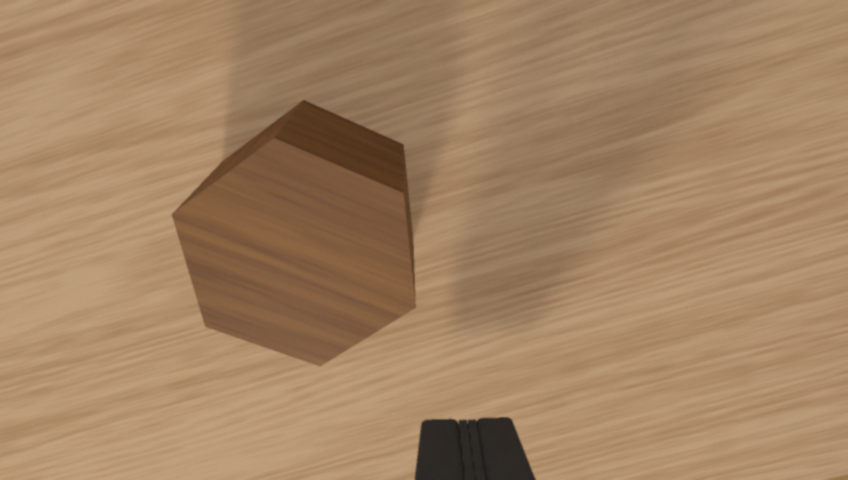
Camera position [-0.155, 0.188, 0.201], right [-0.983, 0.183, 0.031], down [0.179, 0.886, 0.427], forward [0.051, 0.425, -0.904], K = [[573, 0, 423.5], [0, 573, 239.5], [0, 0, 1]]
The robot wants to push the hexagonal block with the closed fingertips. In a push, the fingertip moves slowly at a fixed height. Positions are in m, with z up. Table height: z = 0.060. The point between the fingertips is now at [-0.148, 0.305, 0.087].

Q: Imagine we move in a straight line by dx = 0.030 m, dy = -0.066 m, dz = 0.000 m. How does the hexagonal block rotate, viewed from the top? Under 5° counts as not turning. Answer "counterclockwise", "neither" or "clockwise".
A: clockwise

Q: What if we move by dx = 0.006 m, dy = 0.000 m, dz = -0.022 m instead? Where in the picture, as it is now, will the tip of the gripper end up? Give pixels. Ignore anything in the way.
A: [439, 397]
